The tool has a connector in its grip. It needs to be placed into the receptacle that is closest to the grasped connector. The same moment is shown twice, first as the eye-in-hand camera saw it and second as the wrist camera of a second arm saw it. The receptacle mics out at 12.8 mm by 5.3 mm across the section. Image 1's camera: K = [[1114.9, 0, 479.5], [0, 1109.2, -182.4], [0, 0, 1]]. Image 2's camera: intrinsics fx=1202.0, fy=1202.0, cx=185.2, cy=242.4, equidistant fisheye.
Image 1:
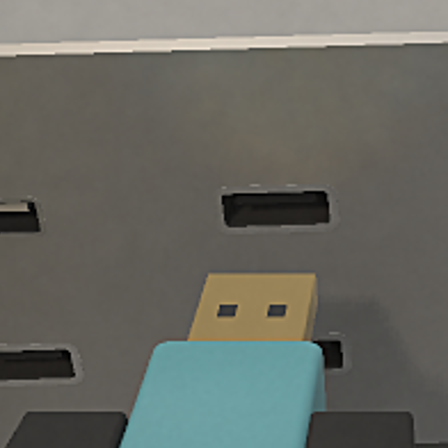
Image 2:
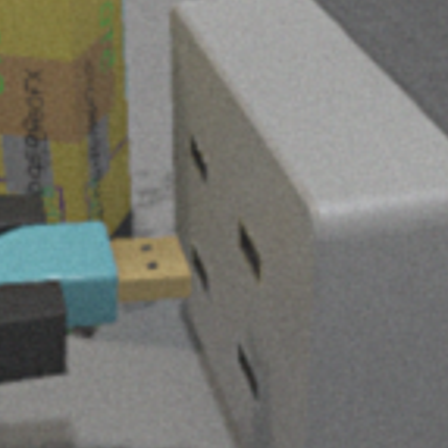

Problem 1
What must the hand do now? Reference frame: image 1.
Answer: Tilt the connector's rear end 2° right and 3° to the far side, pivoting on its tip. Shift the connector 0.10 cm to the near side. Then push it straight in.
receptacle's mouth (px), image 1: (276, 209)
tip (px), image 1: (263, 288)
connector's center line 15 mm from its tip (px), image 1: (235, 399)
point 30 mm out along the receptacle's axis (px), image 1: (232, 433)
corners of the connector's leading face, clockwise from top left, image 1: (208, 272), (316, 272), (318, 303), (211, 303)
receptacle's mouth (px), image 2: (249, 251)
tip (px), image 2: (183, 266)
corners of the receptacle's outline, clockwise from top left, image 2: (239, 218), (261, 257), (260, 285), (239, 245)
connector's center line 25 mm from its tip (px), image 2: (29, 277)
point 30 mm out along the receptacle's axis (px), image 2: (68, 276)
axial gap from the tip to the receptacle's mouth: 1.12 cm
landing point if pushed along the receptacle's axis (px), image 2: (249, 256)
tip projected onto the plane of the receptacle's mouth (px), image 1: (277, 215)

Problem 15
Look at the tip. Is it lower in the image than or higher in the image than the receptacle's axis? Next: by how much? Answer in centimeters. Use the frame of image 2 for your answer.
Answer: lower, 0.09 cm

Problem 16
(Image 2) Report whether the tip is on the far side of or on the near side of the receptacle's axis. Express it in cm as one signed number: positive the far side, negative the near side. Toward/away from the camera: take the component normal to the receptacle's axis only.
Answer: 0.05

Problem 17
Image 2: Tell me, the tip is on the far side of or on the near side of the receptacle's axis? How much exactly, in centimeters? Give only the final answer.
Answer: far side, 0.05 cm
